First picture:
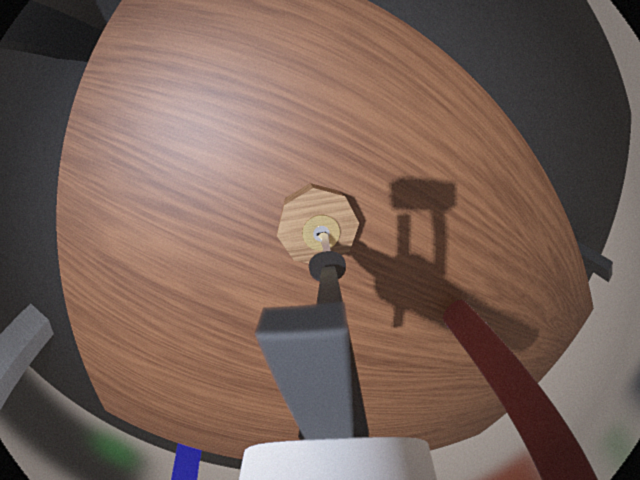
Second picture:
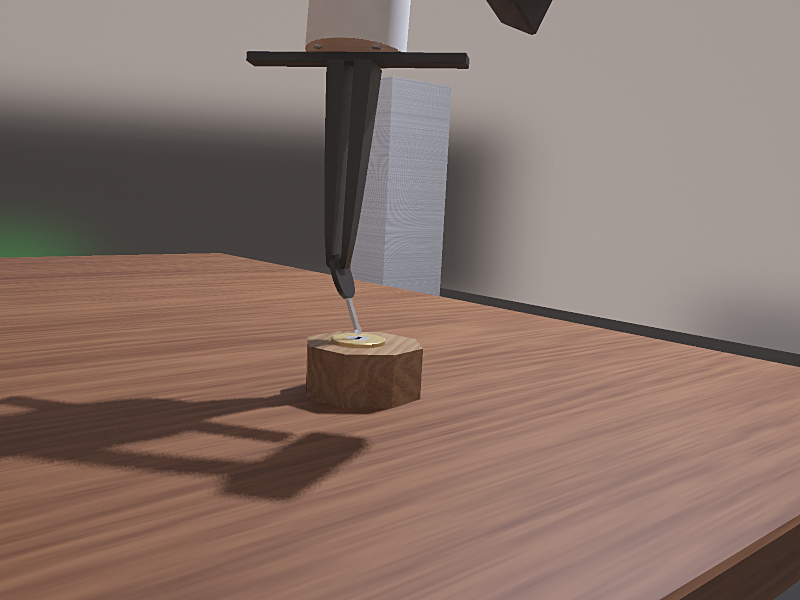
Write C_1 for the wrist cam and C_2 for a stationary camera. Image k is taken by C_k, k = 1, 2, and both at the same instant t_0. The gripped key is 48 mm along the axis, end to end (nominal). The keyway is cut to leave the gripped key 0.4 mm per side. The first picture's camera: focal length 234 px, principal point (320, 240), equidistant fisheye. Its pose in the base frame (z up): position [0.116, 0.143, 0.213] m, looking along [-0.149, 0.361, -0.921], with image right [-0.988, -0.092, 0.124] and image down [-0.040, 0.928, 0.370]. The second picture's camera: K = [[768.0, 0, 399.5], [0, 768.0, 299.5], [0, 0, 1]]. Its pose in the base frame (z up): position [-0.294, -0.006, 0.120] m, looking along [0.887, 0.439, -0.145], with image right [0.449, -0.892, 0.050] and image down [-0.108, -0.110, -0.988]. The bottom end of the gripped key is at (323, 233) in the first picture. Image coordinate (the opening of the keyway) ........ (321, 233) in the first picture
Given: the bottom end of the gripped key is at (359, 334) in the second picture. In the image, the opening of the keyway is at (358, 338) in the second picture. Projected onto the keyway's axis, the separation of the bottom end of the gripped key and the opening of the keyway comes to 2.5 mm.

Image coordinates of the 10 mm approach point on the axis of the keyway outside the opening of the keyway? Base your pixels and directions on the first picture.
(323, 238)
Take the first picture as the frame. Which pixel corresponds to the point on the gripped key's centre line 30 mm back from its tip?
(326, 261)
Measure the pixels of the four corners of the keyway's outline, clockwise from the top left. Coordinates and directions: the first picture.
(316, 232), (326, 231), (326, 234), (316, 236)
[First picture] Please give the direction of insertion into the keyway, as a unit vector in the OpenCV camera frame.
[-0.12, -0.37, 0.92]
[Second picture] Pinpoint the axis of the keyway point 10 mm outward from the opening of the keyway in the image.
(359, 321)
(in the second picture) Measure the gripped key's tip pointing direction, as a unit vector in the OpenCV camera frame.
[0.28, 0.96, -0.03]
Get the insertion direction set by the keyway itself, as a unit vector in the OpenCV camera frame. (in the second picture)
[-0.05, 0.99, 0.15]
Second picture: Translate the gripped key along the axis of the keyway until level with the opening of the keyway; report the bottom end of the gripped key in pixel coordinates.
(359, 338)
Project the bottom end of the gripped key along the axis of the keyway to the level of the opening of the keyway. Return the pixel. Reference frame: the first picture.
(322, 232)
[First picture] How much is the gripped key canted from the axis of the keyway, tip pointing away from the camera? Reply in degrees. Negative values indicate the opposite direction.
-20
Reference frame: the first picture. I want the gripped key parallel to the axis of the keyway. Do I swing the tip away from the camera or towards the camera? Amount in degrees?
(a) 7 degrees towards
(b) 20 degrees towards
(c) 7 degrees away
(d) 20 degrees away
d
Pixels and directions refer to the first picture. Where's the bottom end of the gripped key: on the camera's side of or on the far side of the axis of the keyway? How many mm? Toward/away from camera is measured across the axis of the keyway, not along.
camera's side, 1 mm
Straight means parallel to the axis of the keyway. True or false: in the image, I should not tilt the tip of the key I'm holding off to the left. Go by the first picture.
False
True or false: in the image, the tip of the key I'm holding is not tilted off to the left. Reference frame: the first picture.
True
